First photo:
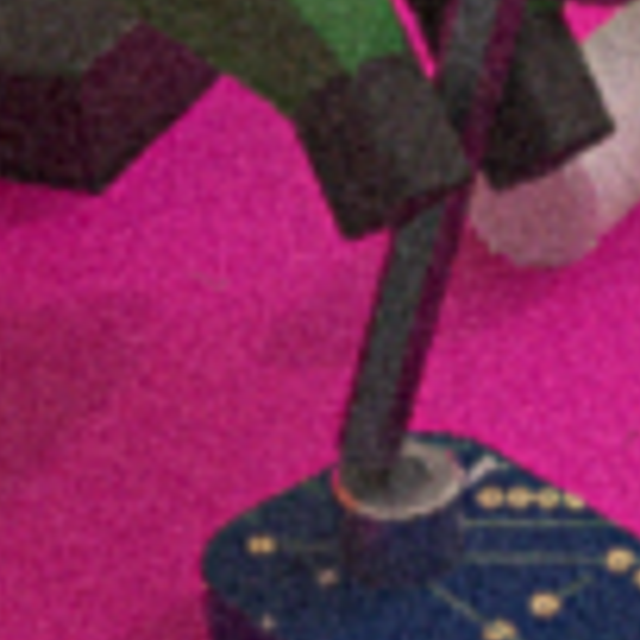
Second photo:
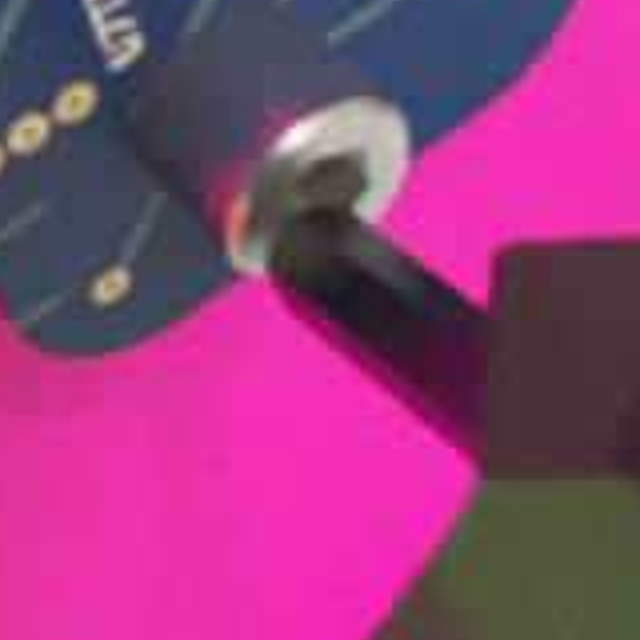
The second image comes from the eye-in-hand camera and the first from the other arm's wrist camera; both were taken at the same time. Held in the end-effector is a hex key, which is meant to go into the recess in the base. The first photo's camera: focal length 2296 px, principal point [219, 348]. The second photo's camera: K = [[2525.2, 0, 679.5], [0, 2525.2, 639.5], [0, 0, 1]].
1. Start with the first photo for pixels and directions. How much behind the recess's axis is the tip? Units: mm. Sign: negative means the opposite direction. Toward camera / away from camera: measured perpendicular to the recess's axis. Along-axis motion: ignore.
0
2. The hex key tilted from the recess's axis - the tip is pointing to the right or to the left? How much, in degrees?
18° left
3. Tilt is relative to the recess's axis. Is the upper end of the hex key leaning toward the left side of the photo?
No
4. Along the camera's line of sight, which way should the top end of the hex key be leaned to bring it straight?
Toward the camera
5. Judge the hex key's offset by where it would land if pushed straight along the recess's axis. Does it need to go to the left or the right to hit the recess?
right
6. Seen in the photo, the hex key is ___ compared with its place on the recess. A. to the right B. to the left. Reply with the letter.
B
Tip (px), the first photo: [364, 461]
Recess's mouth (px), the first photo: [396, 474]
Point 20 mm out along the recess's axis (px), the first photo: [384, 257]
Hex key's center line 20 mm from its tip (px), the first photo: [428, 223]
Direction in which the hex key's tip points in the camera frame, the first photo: [-0.23, 0.93, 0.27]
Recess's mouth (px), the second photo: [324, 196]
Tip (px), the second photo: [312, 255]
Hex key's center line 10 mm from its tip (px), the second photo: [420, 339]
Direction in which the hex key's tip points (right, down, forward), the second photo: [-0.57, -0.47, 0.67]
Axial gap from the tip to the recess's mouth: 1 mm
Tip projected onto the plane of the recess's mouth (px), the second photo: [297, 239]
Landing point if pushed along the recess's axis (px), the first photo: [365, 472]
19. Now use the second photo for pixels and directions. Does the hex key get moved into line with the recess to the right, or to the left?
right
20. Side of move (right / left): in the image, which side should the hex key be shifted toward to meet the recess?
Right
